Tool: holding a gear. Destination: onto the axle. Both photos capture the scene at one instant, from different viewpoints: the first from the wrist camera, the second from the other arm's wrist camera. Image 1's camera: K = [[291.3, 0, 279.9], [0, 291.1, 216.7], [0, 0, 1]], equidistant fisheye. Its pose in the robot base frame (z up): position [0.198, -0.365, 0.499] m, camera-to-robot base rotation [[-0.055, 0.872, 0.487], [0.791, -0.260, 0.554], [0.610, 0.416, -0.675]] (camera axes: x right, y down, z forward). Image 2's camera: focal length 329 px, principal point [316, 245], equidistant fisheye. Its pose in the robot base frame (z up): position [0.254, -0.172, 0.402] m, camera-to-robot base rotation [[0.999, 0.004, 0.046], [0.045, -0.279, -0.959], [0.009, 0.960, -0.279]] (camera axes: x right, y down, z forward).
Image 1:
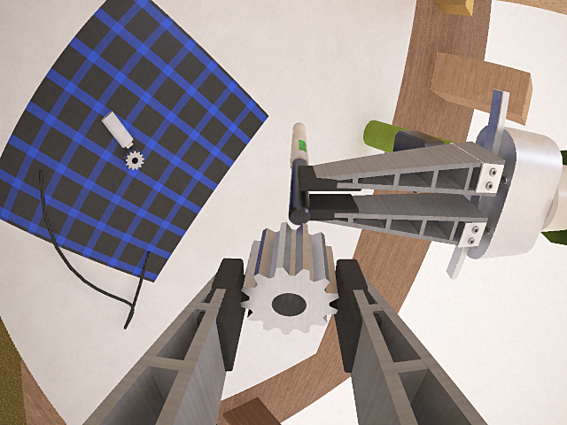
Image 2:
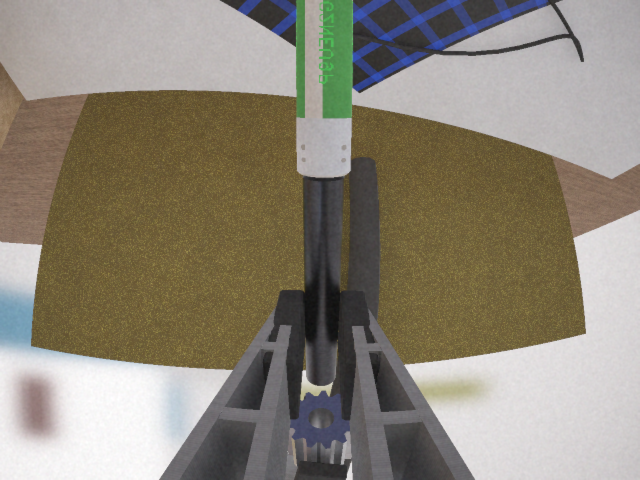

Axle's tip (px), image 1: [299, 217]
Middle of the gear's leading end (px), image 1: [291, 257]
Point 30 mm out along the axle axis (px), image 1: [298, 258]
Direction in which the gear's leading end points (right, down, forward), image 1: [0.06, -0.50, 0.86]
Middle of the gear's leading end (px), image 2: [321, 417]
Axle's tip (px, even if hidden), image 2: [320, 377]
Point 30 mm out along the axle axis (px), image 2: [319, 425]
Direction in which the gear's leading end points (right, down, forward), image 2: [0.00, -0.91, -0.42]
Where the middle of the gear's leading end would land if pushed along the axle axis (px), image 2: [322, 371]
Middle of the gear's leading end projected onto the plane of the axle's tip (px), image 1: [293, 217]
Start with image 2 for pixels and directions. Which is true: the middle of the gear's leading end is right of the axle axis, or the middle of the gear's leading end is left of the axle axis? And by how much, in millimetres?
0.4 mm right
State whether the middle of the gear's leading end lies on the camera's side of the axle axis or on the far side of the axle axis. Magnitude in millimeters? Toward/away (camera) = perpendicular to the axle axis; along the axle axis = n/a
2.7 mm to the far side
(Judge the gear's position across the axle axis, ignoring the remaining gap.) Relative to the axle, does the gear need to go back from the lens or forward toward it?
Forward toward the lens, 2.7 mm.
